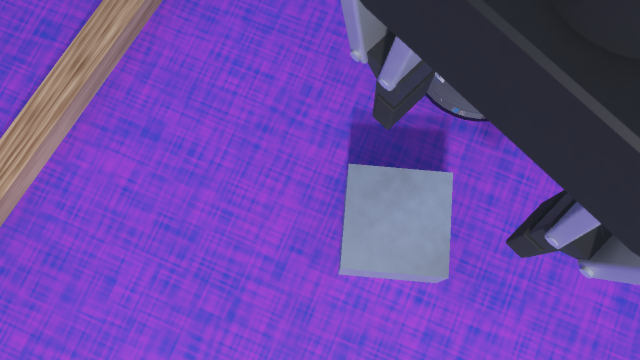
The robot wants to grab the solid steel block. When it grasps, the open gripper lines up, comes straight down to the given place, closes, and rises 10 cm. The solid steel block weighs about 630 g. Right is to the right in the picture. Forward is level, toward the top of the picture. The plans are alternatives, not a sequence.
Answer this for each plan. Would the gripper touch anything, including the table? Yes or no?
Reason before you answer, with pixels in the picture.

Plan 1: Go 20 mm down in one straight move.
Path of the gripper's tip: (464, 165) to (455, 176)
Height above the table: 68 mm to 48 mm
Nothing is in the way.
Answer: No

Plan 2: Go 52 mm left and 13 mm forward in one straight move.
Path of the gripper's tip: (464, 165) to (340, 134)
Height above the table: 68 mm to 68 mm
Nothing is in the way.
Answer: No

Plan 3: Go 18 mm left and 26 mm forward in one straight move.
Path of the gripper's tip: (464, 165) to (419, 108)
Height above the table: 68 mm to 68 mm
Nothing is in the way.
Answer: No
